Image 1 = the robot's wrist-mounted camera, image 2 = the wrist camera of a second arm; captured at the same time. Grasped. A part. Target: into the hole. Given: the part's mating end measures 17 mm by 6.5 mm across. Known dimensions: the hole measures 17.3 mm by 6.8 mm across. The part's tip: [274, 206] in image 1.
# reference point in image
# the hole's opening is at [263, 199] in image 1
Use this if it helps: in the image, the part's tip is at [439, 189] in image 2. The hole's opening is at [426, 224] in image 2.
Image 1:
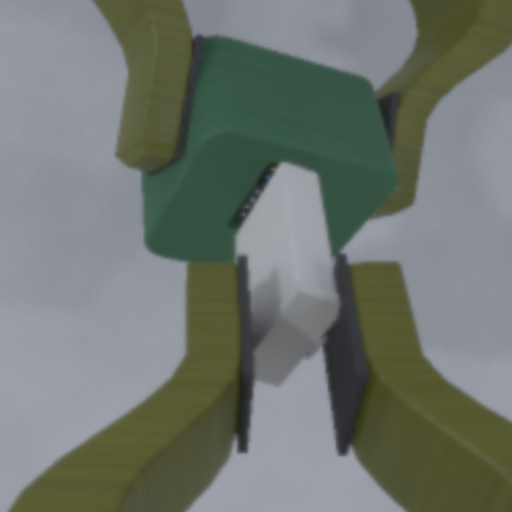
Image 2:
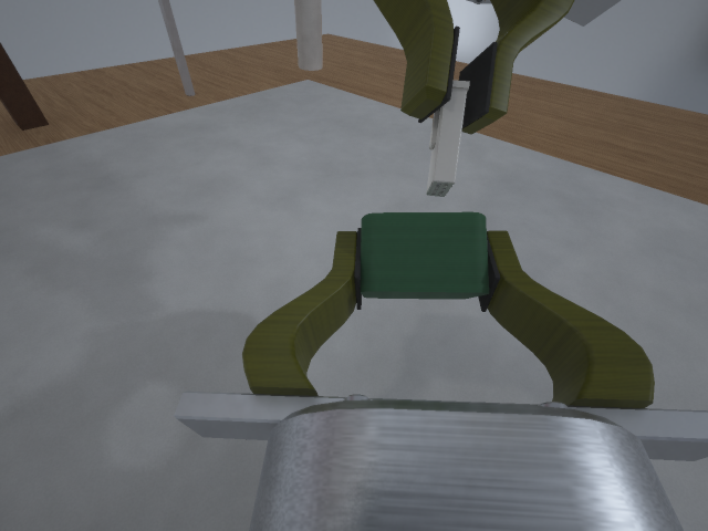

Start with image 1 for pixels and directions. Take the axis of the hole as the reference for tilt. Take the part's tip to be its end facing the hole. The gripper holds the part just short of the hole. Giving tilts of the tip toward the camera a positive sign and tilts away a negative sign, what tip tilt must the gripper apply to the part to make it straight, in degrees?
+10°
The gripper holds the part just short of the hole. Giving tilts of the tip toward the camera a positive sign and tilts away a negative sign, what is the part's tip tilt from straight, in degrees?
-10°
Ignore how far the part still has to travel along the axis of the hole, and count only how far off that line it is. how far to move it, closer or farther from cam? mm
farther, 7.9 mm
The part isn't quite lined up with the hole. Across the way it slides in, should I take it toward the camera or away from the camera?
away
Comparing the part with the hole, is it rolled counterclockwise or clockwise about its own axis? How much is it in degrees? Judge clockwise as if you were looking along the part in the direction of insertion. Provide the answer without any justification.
clockwise, 1 deg
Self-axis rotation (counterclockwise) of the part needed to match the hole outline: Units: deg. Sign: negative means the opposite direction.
1
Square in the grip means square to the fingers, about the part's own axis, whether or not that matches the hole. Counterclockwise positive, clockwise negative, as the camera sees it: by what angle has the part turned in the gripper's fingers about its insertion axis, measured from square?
-23°
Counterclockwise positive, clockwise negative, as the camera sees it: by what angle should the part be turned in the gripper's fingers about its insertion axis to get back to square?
23°
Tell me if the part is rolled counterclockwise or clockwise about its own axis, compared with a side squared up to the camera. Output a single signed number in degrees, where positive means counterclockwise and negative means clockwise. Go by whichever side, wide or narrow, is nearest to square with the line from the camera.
-32
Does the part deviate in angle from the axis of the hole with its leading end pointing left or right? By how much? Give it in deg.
right, 2 deg
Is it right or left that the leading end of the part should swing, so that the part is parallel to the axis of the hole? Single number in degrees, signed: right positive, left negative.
-2
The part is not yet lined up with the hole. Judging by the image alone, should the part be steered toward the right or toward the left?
Toward the left
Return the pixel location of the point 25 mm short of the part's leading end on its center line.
[286, 317]
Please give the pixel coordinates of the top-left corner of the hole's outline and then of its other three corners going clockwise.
[269, 161], [304, 170], [258, 233], [225, 226]
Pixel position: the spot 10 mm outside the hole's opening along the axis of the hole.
[270, 243]
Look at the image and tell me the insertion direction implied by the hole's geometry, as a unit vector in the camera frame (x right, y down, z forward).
[-0.02, -0.84, 0.54]
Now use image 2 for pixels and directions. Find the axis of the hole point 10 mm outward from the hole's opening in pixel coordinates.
[426, 195]
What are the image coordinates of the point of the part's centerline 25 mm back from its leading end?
[449, 112]
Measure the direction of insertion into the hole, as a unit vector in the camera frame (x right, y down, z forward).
[-0.02, 0.99, -0.16]
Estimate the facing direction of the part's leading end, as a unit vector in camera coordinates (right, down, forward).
[-0.13, 0.99, -0.02]
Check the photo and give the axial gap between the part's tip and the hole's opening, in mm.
9.1 mm
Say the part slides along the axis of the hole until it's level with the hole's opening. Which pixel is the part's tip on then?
[440, 217]
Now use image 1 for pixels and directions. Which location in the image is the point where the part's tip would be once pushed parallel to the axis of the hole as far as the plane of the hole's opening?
[268, 166]
